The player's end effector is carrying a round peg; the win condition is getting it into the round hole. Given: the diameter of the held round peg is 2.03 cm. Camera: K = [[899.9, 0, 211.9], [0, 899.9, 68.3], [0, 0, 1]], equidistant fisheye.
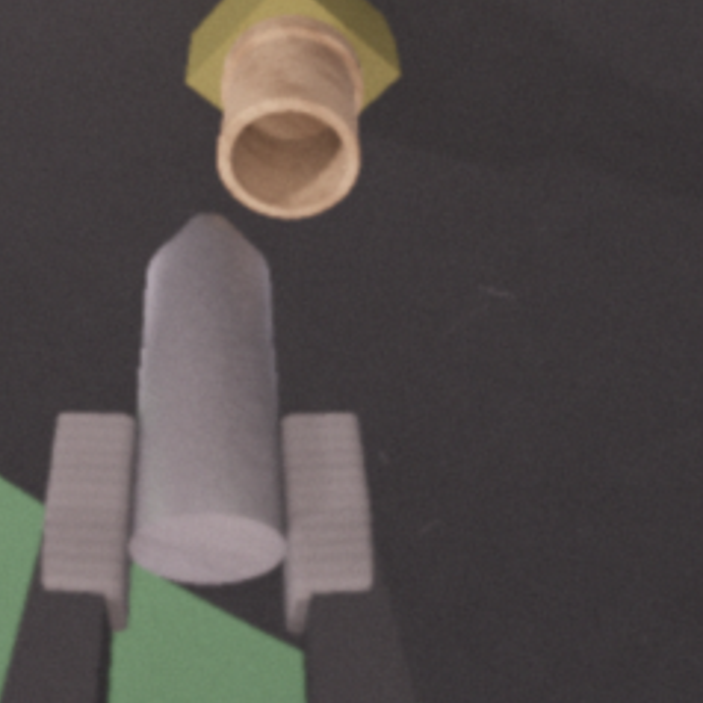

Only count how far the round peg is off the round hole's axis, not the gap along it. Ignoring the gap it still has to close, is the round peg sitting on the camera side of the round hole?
No
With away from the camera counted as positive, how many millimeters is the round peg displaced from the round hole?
1.8 mm
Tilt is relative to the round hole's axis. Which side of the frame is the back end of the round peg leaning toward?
Right
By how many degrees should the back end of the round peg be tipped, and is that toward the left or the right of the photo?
6°, toward the left.
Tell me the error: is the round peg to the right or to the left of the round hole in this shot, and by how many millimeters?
To the left, 13.4 millimeters
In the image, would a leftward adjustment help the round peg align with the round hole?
No
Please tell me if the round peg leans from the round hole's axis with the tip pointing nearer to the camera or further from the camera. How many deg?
nearer, 4°
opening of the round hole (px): (288, 161)
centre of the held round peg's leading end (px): (208, 229)
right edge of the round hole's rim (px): (347, 167)
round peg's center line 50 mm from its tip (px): (207, 467)
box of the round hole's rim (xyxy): [229, 110, 347, 209]
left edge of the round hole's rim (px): (229, 154)
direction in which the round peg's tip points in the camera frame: [0.00, -0.53, 0.85]
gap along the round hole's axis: 22.2 mm
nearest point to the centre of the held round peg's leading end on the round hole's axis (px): (284, 229)
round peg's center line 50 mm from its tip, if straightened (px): (170, 449)
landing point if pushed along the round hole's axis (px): (220, 161)
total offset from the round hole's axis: 13.5 mm
